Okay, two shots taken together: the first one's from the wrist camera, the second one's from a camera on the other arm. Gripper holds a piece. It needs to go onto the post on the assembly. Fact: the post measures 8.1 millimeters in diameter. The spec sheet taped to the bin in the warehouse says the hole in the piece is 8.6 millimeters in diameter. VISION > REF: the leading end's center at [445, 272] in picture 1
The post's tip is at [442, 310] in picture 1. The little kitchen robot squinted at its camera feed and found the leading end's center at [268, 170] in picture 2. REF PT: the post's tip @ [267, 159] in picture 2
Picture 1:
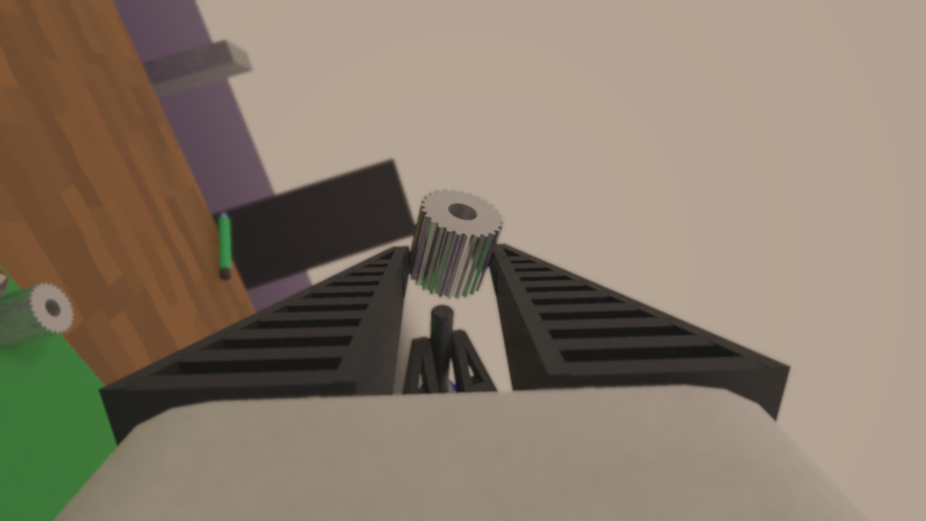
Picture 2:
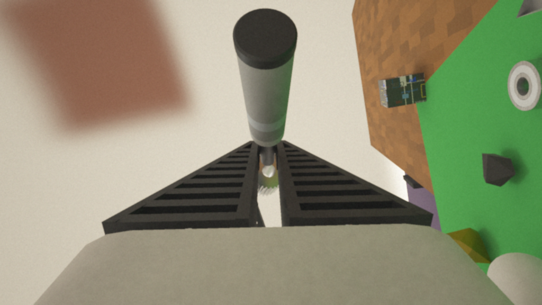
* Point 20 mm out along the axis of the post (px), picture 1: [445, 264]
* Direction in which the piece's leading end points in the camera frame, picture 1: [-0.24, 0.77, 0.58]
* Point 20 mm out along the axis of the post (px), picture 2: [267, 168]
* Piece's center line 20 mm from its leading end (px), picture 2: [263, 178]
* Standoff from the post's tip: 18.3 mm
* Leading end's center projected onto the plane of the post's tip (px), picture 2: [268, 162]
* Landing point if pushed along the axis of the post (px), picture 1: [442, 314]

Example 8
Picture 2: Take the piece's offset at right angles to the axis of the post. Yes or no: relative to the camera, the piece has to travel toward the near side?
No

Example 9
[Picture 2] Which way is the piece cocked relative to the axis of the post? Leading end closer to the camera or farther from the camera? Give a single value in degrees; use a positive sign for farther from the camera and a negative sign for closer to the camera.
2
